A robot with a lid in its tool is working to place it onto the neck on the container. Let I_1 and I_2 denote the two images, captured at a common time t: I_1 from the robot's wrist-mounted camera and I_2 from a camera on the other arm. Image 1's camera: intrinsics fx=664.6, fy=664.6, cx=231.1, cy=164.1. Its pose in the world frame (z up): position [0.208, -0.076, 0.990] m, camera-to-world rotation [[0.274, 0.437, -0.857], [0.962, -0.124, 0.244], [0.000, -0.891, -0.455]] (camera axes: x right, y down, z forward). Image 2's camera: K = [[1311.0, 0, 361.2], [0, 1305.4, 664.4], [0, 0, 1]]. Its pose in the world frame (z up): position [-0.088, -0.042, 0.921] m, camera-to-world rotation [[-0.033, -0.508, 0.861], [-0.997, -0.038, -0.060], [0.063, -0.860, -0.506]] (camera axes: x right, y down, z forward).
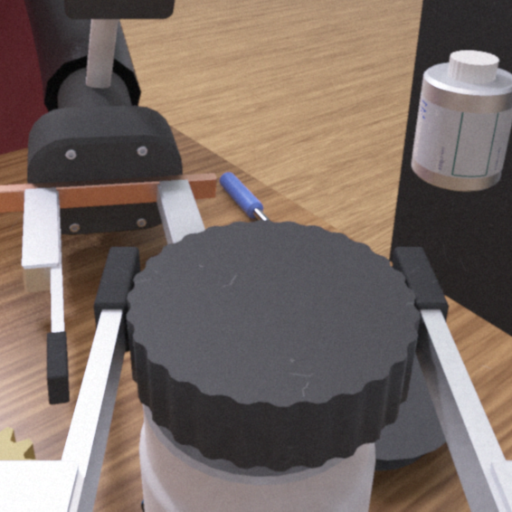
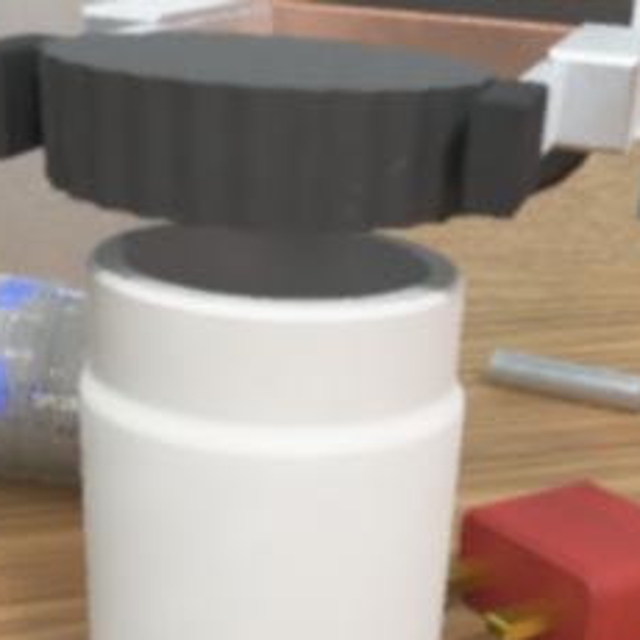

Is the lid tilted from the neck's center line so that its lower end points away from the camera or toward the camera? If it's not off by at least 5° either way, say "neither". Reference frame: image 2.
neither

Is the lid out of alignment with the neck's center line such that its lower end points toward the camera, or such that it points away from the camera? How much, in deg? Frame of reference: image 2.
0.3° away

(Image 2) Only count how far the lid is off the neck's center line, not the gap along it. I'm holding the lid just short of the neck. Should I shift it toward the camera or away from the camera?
I should shift it toward the camera.

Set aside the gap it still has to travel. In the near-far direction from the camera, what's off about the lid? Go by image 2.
It's too far from the camera.

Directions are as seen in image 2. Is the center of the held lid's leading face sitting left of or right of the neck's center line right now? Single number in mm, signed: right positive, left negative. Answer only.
-2

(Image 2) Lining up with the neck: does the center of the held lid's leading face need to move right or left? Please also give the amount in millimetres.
2 mm right
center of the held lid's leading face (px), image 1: (269, 353)
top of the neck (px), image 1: (258, 379)
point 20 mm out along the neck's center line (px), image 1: (259, 310)
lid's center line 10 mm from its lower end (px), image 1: (270, 317)
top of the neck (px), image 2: (277, 259)
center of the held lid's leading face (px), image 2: (268, 182)
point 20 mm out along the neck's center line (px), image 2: (282, 106)
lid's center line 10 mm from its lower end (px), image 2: (270, 105)
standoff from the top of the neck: 10 mm
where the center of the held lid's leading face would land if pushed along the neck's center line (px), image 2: (266, 254)
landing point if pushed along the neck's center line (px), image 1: (268, 386)

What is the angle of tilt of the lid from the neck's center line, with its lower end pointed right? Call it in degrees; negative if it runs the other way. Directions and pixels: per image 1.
0.0
